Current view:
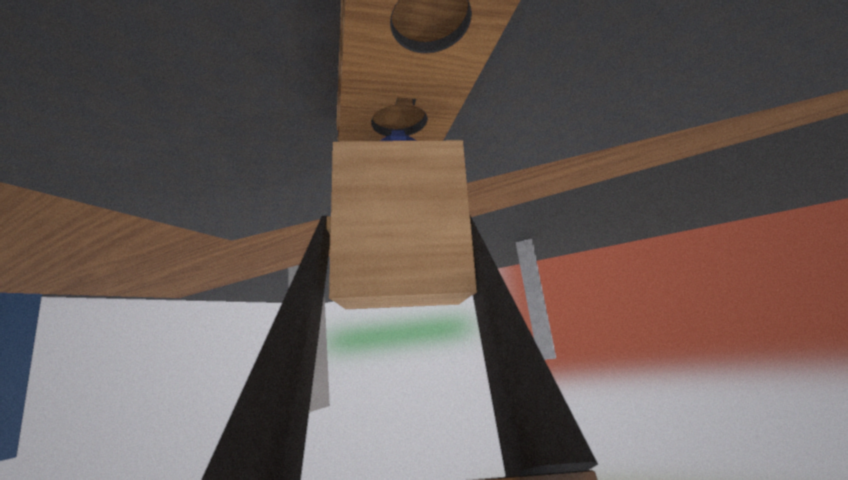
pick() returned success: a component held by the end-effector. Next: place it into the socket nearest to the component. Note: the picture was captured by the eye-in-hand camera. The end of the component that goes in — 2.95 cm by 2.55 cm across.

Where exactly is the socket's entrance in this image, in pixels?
[399, 122]

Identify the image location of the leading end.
[398, 146]

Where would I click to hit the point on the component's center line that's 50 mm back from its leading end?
[401, 244]

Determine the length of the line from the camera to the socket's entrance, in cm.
18.5 cm

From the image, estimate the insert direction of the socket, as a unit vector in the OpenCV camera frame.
[-0.12, -0.96, 0.26]

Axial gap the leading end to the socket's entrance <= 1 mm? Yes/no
no

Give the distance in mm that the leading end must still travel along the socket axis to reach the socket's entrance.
11 mm

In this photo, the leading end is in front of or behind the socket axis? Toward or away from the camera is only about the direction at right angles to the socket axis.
behind

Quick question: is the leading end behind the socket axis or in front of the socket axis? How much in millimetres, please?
behind, 4 mm

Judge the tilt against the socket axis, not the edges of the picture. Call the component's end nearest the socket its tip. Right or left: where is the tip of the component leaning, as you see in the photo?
right

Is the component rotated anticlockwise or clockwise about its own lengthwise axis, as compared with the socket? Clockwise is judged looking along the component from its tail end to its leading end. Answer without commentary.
anticlockwise

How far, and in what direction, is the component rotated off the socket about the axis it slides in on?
11 degrees counterclockwise

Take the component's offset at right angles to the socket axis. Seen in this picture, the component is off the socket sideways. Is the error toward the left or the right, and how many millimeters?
Toward the left, 2 mm
